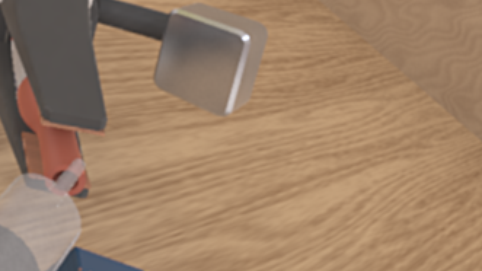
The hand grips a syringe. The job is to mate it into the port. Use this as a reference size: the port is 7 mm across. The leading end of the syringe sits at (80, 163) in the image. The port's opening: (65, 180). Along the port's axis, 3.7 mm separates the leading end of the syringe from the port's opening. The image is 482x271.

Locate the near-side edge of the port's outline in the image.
(63, 170)

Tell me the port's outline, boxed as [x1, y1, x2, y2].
[52, 170, 78, 191]

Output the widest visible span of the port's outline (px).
27

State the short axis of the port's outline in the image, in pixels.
21

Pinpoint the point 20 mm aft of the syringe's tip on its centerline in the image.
(43, 210)

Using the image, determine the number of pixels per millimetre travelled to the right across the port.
3.8

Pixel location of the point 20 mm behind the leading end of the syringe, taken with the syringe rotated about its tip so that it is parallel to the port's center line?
(95, 228)

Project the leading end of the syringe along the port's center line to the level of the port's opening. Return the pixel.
(77, 153)

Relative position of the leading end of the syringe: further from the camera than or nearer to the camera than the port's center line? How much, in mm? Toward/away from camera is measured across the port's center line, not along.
8 mm nearer

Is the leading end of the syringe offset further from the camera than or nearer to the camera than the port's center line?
Nearer

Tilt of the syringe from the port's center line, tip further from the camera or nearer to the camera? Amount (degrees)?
11.6 degrees further

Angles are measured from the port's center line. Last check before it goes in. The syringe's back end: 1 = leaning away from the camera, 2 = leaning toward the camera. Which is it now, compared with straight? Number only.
2
